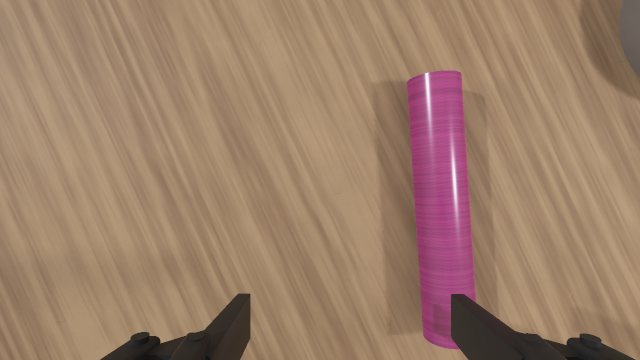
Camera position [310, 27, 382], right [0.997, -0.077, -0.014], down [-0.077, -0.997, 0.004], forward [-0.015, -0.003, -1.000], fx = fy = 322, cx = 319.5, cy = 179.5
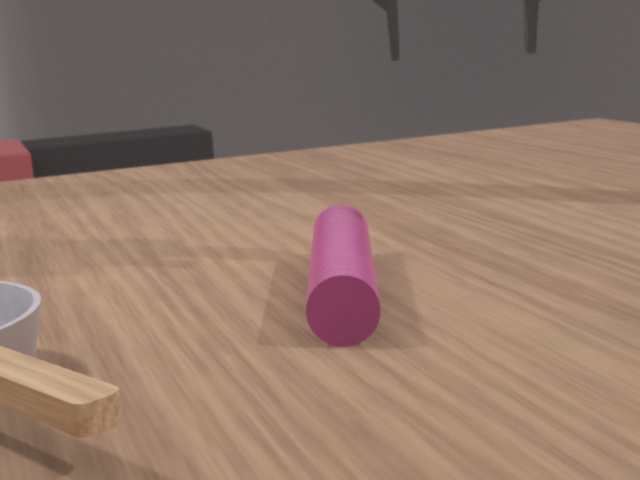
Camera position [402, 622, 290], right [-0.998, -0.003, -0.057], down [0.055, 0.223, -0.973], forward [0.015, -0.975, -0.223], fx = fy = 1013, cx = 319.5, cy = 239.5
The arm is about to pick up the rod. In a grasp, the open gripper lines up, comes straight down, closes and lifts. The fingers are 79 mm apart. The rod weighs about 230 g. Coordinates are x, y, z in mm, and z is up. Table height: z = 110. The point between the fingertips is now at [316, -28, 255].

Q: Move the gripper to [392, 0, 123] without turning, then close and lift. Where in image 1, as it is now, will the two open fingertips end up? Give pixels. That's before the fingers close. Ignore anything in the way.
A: [379, 204] and [478, 204]

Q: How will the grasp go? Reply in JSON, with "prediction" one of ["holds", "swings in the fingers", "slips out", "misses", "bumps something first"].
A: {"prediction": "holds"}
